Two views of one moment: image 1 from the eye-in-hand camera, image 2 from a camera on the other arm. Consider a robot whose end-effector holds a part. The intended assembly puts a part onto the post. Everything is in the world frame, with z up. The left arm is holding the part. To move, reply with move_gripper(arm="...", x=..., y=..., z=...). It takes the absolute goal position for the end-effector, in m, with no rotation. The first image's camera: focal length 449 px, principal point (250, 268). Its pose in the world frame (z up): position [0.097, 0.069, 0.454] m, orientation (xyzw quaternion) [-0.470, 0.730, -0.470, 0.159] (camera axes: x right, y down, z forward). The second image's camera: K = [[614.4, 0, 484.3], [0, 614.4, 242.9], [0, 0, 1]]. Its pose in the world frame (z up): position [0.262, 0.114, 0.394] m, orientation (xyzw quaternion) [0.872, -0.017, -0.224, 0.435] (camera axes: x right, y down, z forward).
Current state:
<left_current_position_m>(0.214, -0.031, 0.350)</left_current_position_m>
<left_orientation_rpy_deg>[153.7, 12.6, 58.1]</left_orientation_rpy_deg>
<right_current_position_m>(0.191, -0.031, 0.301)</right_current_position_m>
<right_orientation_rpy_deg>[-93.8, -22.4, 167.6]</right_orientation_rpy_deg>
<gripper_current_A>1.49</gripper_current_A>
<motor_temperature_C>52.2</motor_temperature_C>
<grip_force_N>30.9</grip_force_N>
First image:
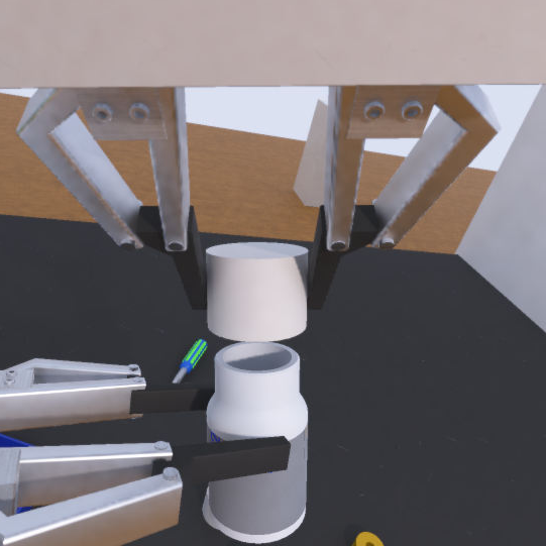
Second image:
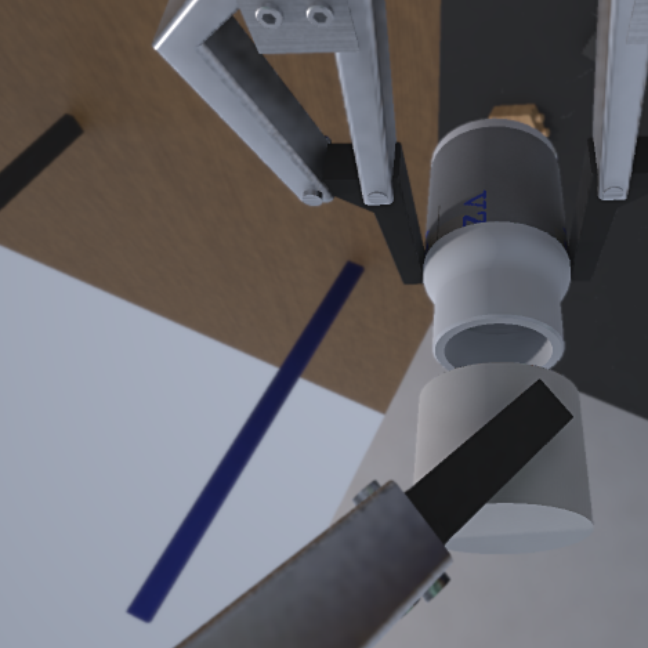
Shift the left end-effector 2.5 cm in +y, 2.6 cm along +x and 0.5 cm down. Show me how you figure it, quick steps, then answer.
Now at (0.214, -0.031, 0.350)
Move by (0.026, 0.025, -0.005)
x: 0.214 + 0.026 = 0.240
y: -0.031 + 0.025 = -0.006
z: 0.350 - 0.005 = 0.345
Answer: move_gripper(arm="left", x=0.240, y=-0.006, z=0.345)

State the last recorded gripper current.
1.49 A
